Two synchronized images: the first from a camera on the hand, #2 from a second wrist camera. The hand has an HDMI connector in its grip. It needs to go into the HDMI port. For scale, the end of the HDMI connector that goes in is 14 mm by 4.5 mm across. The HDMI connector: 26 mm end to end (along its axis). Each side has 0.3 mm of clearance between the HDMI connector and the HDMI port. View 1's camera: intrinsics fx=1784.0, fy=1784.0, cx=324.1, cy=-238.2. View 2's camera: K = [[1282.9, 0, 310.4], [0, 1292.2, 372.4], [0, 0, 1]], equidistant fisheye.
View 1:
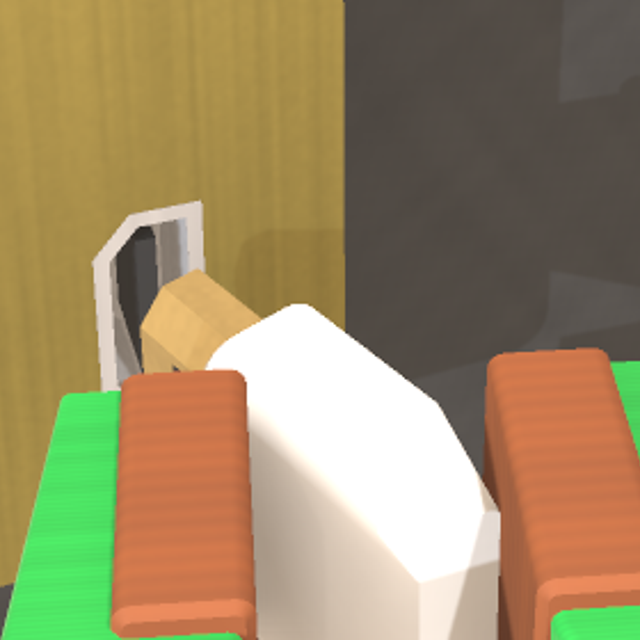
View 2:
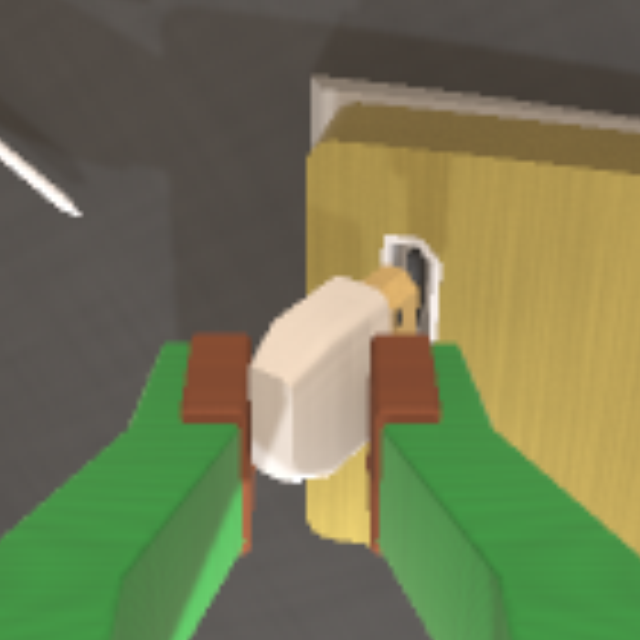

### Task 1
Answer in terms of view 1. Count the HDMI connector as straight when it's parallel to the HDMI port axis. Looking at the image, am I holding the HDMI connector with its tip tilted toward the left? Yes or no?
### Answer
Yes

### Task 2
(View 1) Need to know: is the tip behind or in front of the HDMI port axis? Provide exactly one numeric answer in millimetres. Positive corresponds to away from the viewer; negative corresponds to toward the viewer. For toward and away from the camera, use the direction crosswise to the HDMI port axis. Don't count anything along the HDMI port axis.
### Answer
+0.2
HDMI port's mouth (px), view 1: [152, 316]
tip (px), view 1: [172, 372]
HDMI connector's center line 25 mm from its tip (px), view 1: [444, 613]
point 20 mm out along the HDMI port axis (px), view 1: [231, 544]
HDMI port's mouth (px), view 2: [410, 298]
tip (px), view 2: [401, 318]
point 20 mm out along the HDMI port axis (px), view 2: [378, 384]
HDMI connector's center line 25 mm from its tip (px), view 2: [277, 420]
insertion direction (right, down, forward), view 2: [0.24, -0.53, 0.82]
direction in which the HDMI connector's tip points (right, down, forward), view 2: [0.58, -0.47, 0.67]
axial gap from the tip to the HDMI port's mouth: 5.4 mm
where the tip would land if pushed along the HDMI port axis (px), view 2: [409, 296]
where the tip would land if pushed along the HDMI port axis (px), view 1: [153, 317]
